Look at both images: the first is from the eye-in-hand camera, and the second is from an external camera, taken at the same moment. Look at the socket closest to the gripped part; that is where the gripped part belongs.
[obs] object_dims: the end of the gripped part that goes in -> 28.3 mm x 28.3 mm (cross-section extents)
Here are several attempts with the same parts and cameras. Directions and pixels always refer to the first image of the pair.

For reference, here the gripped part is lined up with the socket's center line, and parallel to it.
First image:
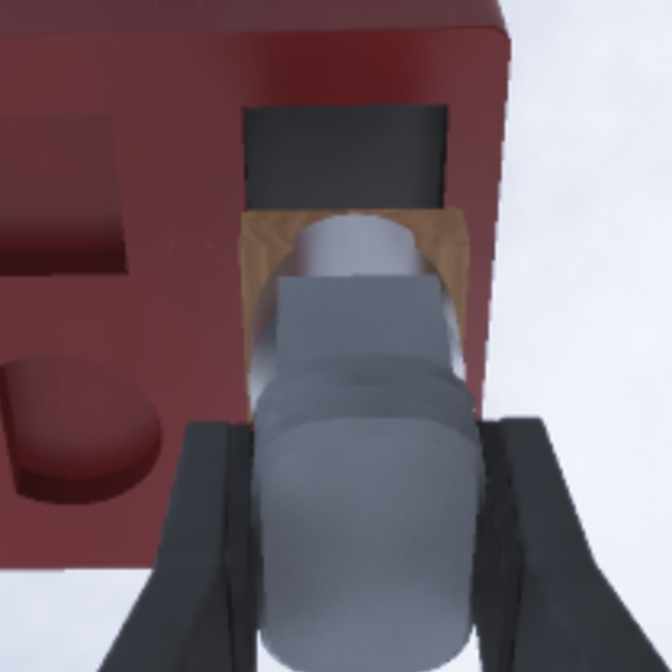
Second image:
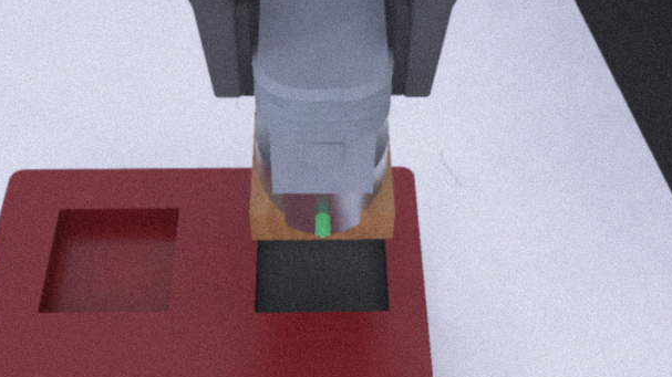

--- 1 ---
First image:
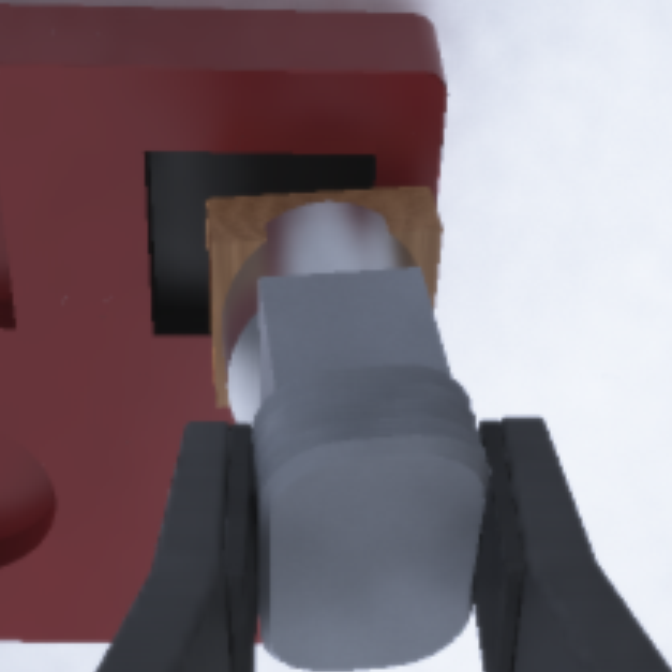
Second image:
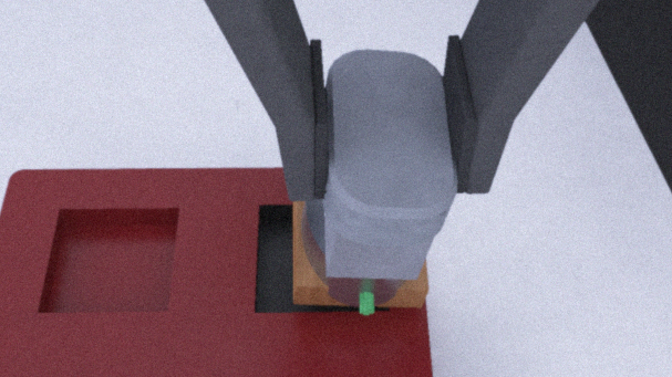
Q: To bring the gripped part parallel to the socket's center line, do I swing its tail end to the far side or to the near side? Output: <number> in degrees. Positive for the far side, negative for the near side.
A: -6

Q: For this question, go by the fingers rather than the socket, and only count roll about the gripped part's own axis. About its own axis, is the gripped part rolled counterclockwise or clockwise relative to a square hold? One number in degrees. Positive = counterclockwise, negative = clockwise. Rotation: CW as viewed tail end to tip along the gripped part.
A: -2

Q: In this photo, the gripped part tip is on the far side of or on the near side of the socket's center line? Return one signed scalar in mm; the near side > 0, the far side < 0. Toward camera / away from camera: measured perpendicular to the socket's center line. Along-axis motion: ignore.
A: -1.4

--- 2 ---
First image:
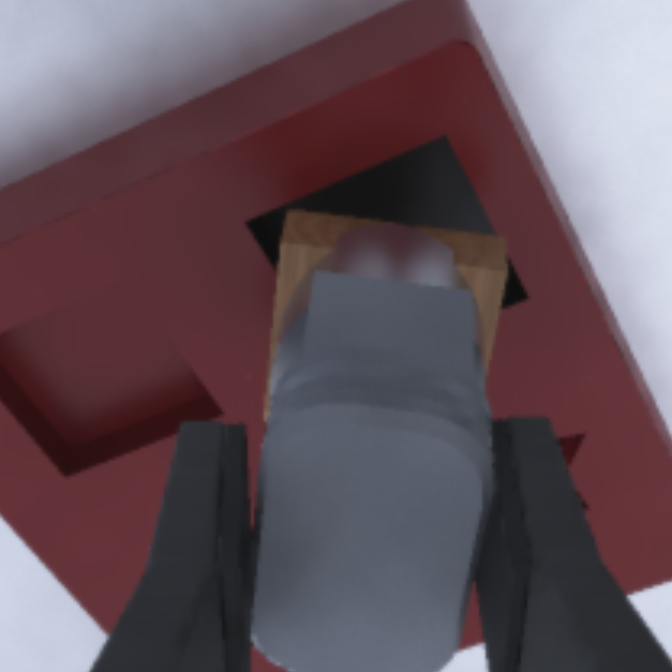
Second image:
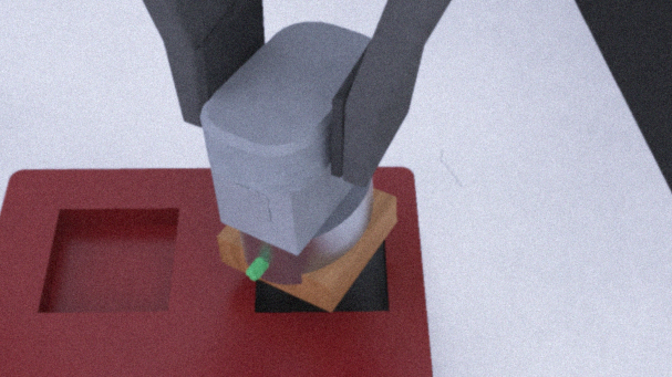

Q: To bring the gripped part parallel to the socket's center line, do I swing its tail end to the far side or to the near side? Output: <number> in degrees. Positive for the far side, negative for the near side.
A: 4

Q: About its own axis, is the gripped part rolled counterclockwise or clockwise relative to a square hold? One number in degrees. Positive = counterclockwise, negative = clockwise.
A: -6

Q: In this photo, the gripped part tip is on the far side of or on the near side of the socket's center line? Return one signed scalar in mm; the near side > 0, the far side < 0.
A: -2.8

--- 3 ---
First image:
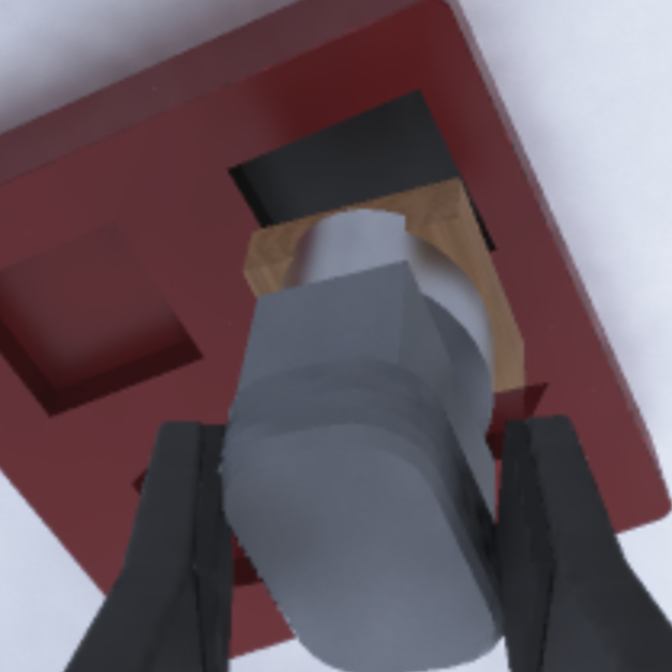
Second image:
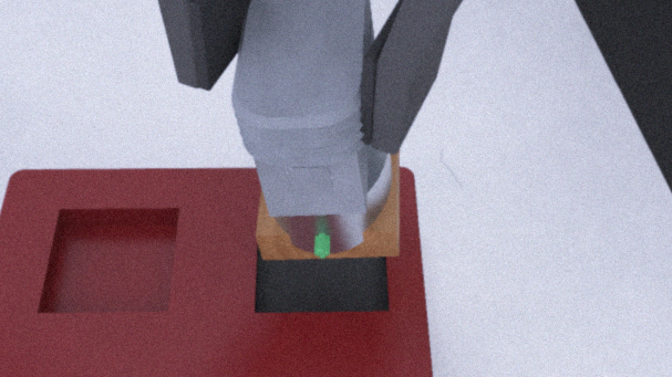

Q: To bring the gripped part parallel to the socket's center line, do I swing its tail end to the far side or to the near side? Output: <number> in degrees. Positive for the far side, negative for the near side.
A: -2

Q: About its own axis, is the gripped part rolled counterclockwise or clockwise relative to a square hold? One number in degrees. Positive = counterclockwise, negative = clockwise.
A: 21

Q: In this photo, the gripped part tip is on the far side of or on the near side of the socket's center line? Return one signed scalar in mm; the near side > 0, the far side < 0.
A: 0.6

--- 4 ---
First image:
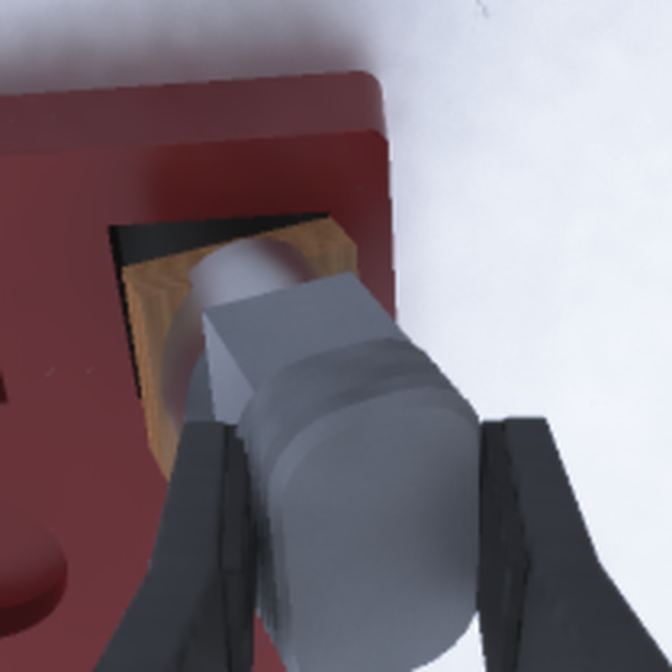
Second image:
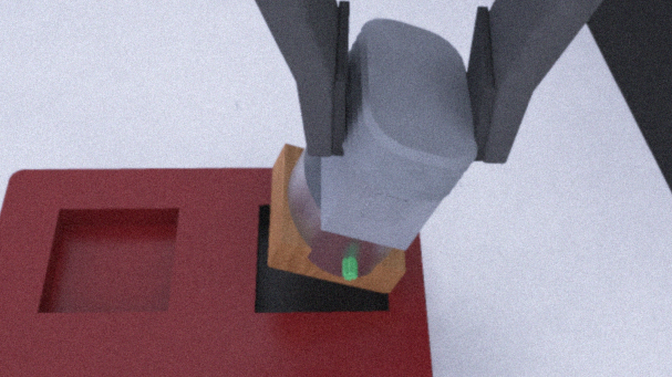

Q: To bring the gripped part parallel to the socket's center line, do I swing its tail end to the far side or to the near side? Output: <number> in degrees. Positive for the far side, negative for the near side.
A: 6

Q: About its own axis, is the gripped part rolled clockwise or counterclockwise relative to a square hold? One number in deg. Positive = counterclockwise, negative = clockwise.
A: 3

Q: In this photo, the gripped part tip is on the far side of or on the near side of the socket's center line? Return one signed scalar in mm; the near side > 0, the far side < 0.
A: 1.9
